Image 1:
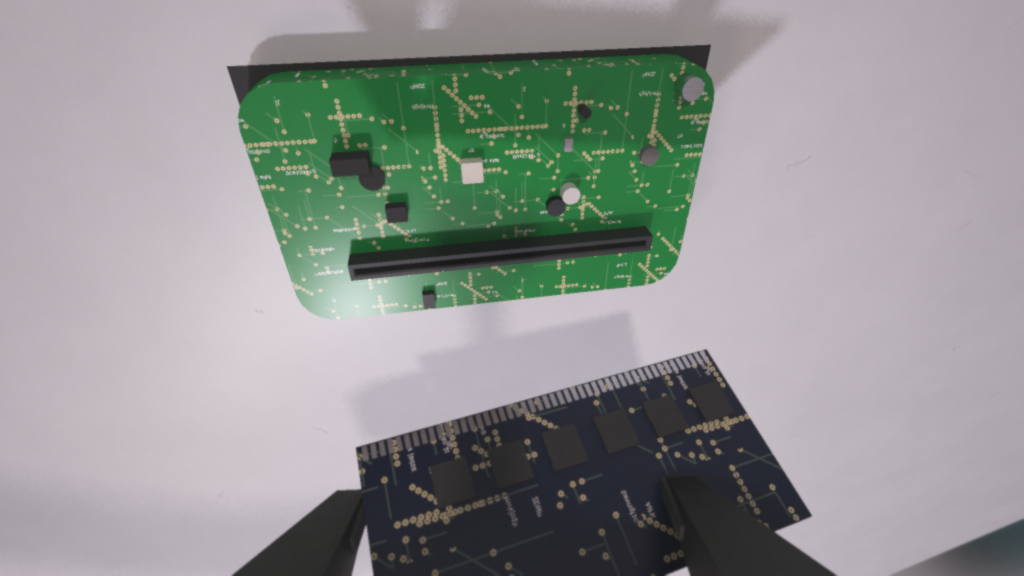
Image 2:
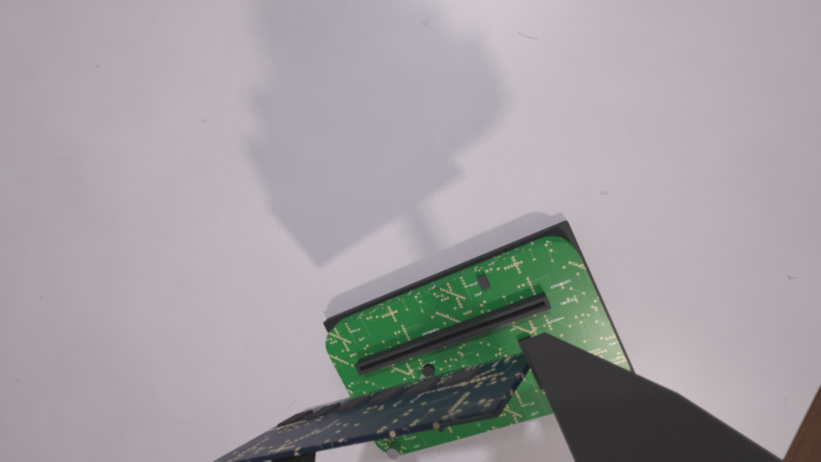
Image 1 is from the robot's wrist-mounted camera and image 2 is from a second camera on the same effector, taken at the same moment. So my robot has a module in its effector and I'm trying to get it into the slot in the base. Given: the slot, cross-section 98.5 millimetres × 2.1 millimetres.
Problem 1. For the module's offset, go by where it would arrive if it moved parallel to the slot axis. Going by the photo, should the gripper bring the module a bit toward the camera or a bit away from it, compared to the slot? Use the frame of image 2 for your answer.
A bit away from the camera, 5.7 mm.
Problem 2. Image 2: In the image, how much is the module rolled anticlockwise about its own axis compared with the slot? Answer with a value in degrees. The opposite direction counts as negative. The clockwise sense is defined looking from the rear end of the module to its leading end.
0
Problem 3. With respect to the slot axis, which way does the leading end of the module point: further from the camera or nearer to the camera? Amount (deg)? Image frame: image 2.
Further, 6°
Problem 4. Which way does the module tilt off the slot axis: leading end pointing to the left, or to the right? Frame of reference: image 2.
Right
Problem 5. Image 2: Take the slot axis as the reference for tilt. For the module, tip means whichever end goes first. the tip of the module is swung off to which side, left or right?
right
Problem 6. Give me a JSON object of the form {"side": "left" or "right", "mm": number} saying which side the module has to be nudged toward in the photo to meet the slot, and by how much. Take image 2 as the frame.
{"side": "right", "mm": 8.7}
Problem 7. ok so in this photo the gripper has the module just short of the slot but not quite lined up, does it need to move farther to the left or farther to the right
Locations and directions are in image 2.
farther to the right
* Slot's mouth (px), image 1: (506, 257)
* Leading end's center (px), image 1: (546, 394)
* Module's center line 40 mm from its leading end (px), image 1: (610, 557)
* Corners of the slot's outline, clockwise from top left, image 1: (361, 269), (641, 241), (640, 246), (362, 274)
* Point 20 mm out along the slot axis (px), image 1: (516, 293)
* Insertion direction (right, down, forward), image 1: [-0.17, -0.59, 0.79]
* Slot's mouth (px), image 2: (445, 339)
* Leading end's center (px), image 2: (407, 384)
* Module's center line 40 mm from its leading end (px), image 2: (334, 436)
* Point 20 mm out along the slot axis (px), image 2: (439, 360)
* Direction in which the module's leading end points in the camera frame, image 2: [0.46, 0.00, 0.89]
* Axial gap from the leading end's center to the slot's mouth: 52.0 mm
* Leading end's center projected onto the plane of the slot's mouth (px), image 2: (432, 322)
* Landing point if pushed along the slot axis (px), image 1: (513, 281)
